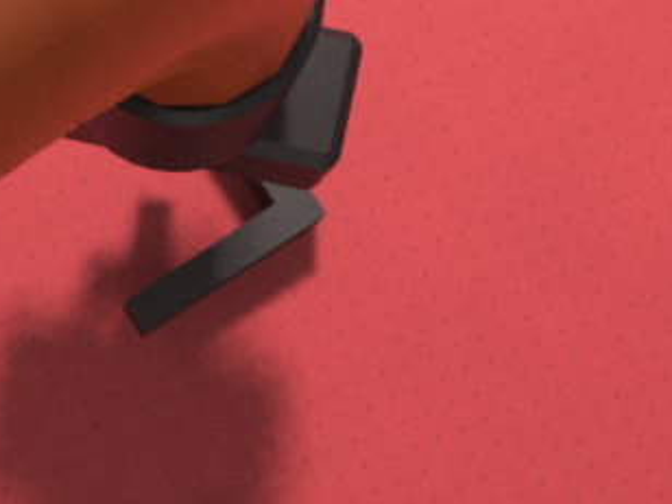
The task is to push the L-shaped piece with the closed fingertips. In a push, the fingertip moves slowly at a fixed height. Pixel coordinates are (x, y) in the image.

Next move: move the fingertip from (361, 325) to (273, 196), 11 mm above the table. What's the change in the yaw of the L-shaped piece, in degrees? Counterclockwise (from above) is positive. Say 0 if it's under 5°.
27
